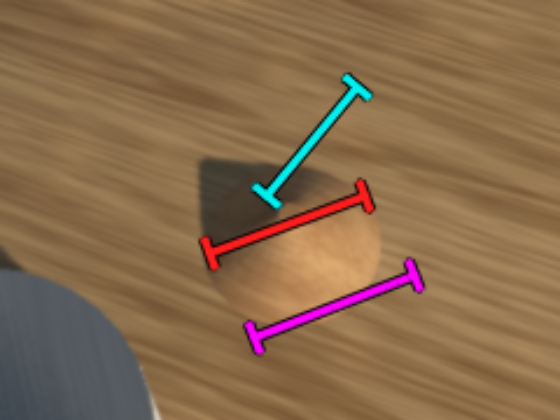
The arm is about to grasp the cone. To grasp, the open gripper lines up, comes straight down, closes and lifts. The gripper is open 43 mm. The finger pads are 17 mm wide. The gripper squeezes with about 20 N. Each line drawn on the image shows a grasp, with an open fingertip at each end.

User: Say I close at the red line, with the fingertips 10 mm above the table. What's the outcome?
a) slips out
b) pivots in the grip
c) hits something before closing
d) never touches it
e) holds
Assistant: a
